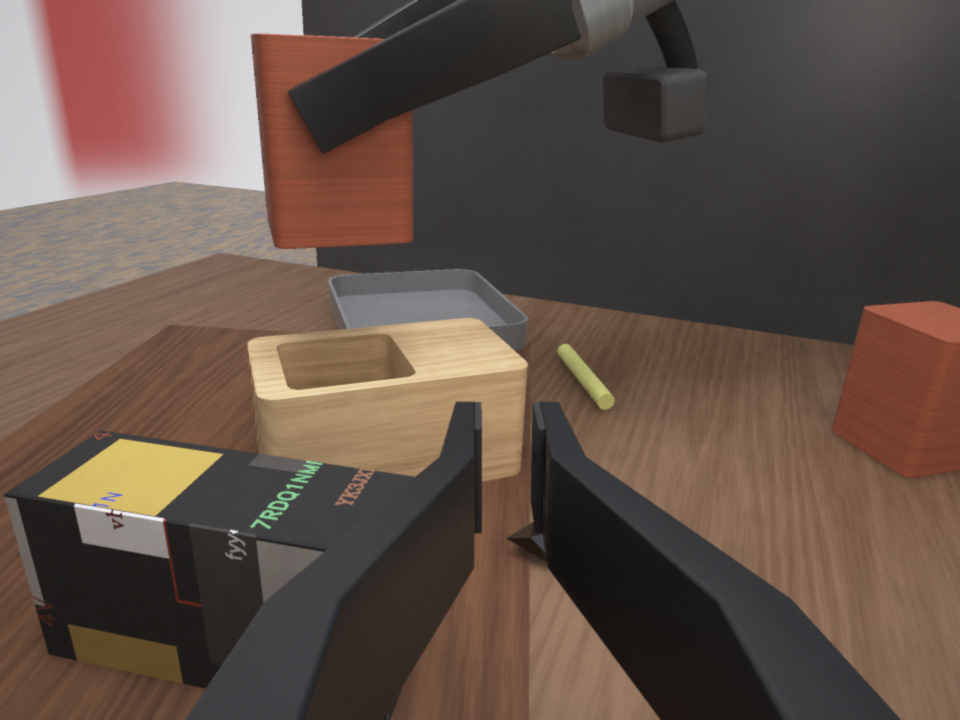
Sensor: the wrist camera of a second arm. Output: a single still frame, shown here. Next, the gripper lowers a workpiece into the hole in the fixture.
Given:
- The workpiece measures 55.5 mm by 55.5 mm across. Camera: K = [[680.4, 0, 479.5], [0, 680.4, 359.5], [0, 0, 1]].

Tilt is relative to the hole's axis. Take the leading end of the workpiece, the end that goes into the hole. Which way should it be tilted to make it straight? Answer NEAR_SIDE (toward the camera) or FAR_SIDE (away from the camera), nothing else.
NEAR_SIDE

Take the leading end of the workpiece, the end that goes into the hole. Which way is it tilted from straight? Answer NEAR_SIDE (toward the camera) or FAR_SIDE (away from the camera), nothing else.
FAR_SIDE

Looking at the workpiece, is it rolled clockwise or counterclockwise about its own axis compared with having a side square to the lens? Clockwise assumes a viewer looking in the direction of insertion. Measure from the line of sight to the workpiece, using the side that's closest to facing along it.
counterclockwise

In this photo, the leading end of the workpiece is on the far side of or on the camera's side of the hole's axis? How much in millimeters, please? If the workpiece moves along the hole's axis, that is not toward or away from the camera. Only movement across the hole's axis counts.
3 mm to the camera's side

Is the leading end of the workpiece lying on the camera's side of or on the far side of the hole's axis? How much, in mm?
3 mm to the camera's side

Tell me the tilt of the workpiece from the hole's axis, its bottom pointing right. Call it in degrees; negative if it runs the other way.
0.1

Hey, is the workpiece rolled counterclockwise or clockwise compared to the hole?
clockwise
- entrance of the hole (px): (343, 359)
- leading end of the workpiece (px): (337, 229)
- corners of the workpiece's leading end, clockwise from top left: (266, 217), (387, 213), (415, 242), (275, 249)
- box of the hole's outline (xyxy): [275, 332, 418, 391]
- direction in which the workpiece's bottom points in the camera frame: [-0.04, 0.91, 0.42]
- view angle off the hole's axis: 67.4 degrees
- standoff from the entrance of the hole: 62 mm
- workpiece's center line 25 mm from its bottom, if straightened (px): (334, 170)
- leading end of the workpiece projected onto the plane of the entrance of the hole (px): (343, 361)
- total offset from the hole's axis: 3 mm
